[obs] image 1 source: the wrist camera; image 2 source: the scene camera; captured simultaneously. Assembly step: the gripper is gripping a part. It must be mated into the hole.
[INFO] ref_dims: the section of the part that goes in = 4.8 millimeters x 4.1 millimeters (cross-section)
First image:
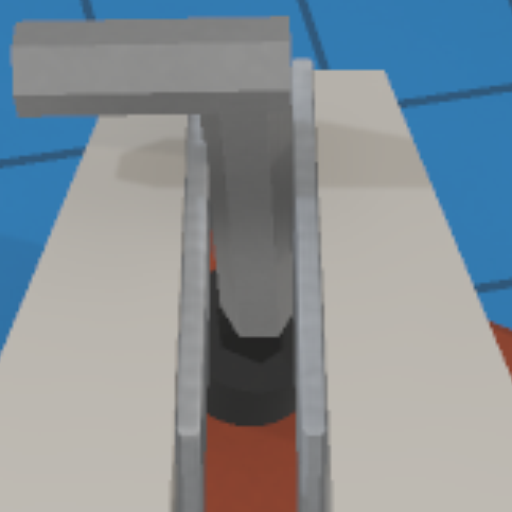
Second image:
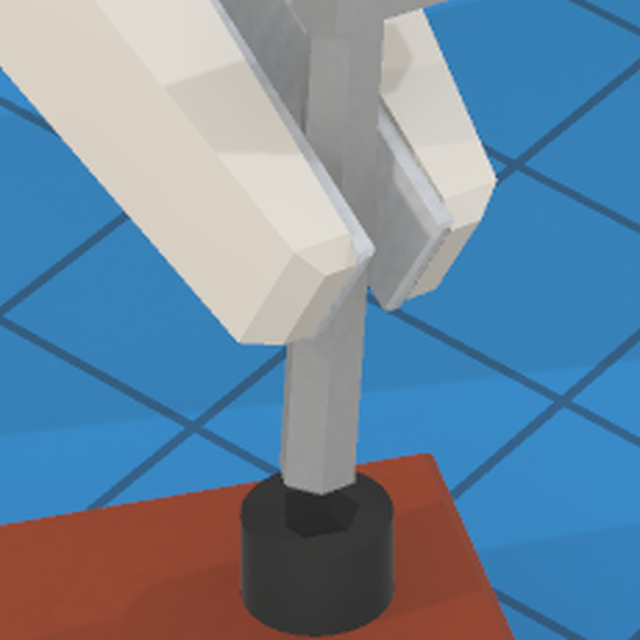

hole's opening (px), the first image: (255, 324)
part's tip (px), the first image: (259, 307)
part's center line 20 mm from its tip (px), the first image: (249, 169)
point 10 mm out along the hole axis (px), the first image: (269, 256)
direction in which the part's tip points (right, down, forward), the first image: [0.03, 0.44, 0.90]
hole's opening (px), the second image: (316, 511)
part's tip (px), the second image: (316, 477)
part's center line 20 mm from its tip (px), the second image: (335, 178)
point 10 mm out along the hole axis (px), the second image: (315, 373)
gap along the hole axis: 2.6 mm
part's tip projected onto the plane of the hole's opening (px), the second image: (317, 512)
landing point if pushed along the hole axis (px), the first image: (255, 323)
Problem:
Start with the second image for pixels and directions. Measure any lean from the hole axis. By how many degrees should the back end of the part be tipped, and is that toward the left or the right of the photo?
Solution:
3.8°, toward the left.
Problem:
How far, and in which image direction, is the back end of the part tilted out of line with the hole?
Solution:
3.8° to the right
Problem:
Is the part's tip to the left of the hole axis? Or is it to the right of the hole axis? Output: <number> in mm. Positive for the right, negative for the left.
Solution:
0.0
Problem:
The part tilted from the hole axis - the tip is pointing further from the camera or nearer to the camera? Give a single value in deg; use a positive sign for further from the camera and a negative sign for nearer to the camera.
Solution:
-5.7
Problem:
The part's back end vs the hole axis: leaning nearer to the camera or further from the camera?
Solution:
further
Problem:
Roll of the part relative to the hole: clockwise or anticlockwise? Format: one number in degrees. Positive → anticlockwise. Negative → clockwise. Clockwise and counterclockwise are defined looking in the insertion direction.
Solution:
23.2
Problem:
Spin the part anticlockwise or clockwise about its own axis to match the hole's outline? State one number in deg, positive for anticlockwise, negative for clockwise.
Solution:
-23.2
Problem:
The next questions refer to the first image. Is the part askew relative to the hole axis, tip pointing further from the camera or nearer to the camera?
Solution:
further
